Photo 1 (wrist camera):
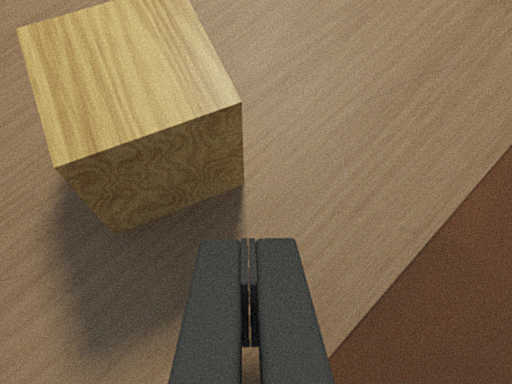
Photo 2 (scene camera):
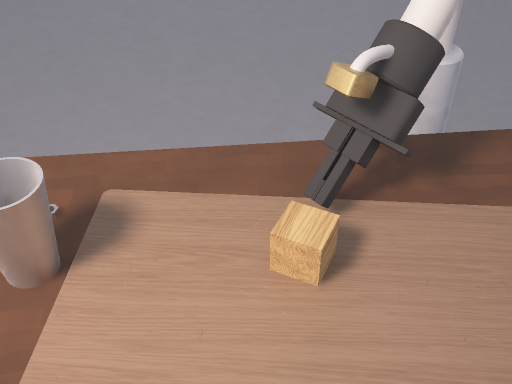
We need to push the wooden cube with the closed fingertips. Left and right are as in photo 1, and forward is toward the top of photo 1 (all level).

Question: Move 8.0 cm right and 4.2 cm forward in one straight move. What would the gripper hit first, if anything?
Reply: Nothing

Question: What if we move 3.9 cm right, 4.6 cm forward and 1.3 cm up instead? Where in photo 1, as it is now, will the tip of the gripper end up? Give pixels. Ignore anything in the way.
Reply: (374, 112)

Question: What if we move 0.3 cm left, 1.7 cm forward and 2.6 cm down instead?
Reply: (241, 239)
